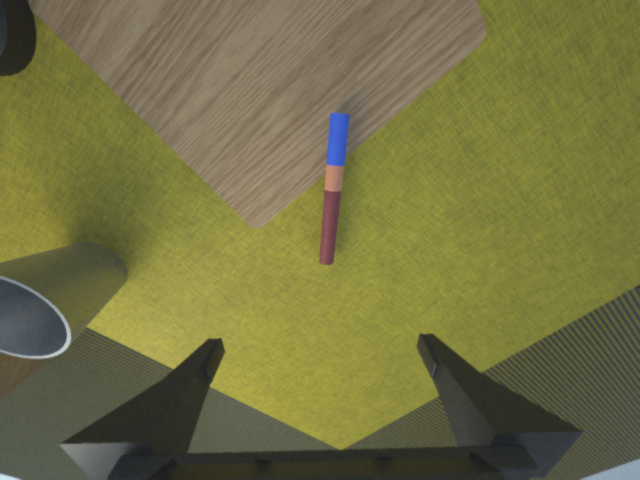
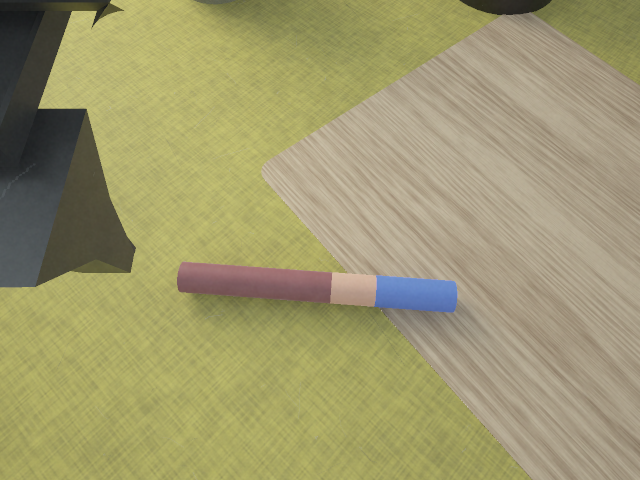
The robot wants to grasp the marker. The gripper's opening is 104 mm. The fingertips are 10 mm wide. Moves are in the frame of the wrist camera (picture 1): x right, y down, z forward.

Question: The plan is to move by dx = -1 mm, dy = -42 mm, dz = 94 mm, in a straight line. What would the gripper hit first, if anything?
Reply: Nothing
